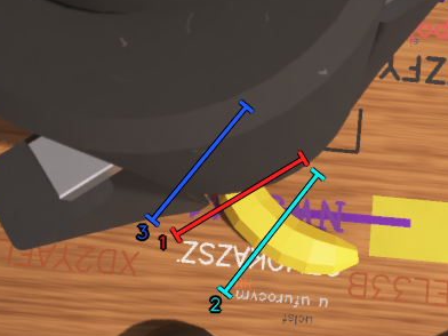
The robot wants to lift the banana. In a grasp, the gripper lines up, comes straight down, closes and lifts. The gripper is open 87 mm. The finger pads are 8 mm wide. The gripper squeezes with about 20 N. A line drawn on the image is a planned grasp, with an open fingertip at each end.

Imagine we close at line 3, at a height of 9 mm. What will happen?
The fingers miss it, and close on air.
